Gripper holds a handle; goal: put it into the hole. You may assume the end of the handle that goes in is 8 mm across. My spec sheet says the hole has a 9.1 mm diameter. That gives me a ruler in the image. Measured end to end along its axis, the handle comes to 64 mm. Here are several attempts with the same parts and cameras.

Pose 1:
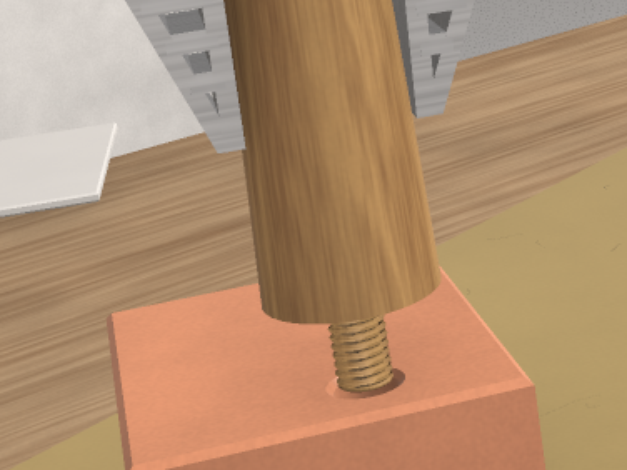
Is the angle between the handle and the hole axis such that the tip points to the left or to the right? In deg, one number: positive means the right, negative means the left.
0

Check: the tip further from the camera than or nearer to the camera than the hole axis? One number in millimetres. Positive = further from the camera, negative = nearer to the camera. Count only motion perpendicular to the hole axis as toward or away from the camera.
0.0

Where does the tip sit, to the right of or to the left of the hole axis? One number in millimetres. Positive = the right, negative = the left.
0.0

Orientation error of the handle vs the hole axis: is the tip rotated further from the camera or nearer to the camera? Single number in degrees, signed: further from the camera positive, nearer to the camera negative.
0

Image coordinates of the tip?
[365, 381]

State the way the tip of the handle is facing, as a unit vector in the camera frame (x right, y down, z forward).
[0.12, 0.97, 0.21]

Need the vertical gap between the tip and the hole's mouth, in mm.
0.1 mm

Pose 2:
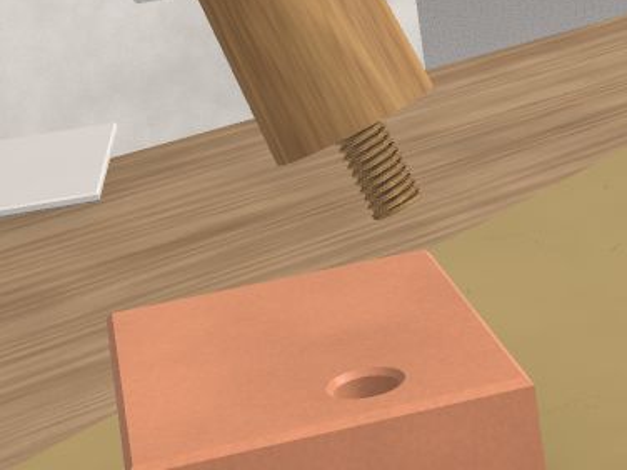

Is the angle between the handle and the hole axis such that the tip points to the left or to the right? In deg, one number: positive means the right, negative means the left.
19

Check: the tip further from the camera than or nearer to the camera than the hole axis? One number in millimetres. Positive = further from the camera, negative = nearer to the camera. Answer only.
11.0

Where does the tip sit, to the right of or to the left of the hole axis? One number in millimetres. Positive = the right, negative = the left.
8.0

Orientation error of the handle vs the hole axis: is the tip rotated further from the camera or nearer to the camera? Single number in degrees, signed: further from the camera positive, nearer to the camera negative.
-8

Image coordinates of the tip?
[398, 207]

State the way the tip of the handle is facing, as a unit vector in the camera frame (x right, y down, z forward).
[0.45, 0.89, 0.10]

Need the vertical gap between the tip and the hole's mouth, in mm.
20.7 mm

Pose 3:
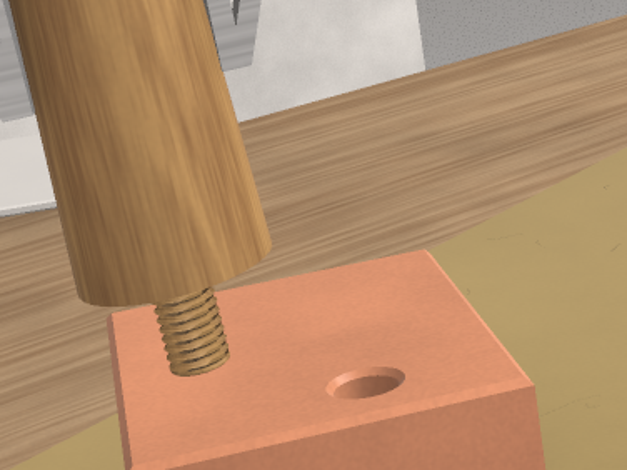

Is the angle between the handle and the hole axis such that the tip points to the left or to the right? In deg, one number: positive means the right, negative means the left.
4

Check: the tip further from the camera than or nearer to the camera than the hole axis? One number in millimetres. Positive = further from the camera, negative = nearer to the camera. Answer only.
-12.6

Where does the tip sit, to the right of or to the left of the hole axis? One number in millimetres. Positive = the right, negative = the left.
-20.7

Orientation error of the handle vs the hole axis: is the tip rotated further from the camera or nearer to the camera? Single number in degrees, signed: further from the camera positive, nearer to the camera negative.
0

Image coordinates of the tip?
[201, 363]

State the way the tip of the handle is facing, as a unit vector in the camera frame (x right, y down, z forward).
[0.20, 0.96, 0.22]

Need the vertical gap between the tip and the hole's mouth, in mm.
11.6 mm

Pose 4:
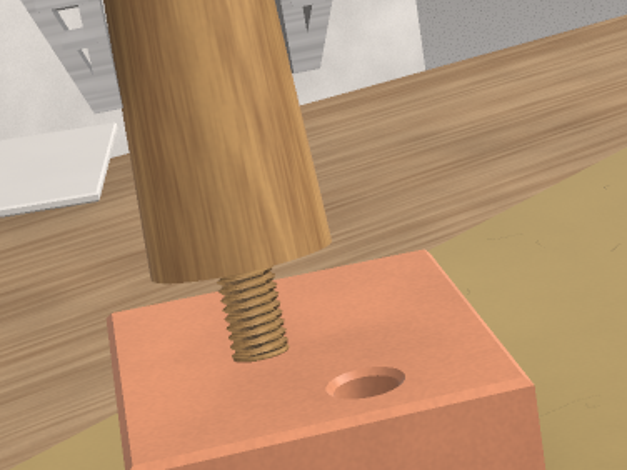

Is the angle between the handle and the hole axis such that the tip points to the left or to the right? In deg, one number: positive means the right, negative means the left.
2

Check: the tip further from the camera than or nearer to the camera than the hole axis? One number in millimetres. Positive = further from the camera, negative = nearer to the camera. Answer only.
0.0

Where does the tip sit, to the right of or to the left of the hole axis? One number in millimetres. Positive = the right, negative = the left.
-13.2

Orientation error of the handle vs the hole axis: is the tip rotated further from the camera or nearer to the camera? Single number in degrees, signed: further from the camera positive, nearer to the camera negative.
-9

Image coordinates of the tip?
[261, 354]

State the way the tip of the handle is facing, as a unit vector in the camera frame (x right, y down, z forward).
[0.19, 0.98, 0.06]

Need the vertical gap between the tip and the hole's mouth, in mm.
6.7 mm

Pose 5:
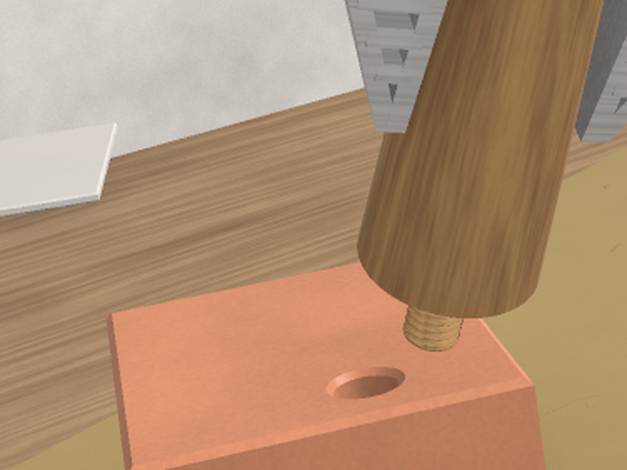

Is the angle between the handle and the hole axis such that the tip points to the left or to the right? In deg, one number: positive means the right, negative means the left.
-16

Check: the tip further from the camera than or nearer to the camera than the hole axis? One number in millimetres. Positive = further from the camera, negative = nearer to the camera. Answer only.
-2.5

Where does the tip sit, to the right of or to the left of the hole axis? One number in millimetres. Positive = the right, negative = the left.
9.7

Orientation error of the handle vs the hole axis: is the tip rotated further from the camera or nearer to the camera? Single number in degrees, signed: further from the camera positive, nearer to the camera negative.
22

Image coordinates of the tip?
[430, 333]

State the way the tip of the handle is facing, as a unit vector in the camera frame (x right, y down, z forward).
[-0.21, 0.84, 0.50]

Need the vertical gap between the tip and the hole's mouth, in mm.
6.4 mm

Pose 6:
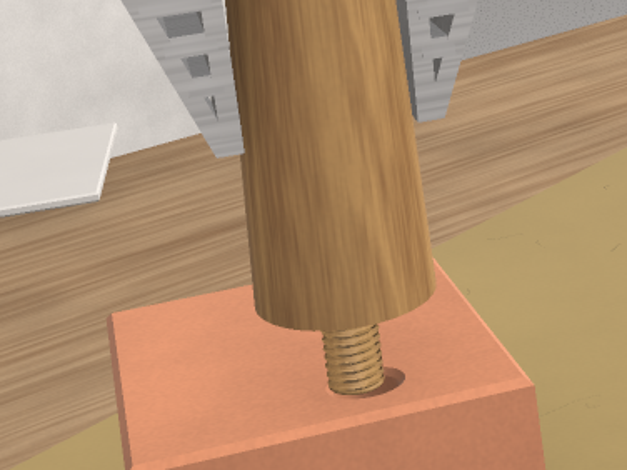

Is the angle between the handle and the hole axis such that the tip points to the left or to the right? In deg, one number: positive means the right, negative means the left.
-2

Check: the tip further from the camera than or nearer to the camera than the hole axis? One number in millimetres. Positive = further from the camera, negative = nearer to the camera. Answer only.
-0.7

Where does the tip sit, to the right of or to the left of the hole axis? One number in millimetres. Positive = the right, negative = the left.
-1.2

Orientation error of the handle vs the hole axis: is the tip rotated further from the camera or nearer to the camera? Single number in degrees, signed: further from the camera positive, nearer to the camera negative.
3

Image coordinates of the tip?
[356, 383]

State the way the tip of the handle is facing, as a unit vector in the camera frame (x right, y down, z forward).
[0.08, 0.96, 0.26]

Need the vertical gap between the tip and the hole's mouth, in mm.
0.4 mm

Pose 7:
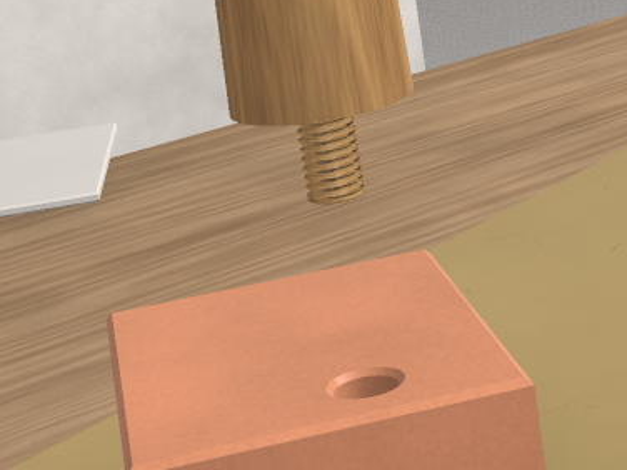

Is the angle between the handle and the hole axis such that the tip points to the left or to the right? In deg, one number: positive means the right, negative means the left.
0

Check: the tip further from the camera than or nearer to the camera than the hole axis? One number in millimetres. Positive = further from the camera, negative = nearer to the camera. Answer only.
0.4

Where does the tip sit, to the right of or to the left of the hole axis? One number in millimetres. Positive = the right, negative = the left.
-0.1

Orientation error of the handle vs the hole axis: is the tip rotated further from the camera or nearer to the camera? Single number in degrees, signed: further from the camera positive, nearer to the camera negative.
0

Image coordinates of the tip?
[336, 196]

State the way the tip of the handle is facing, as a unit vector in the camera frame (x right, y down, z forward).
[0.12, 0.97, 0.21]

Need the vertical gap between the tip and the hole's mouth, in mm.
26.7 mm
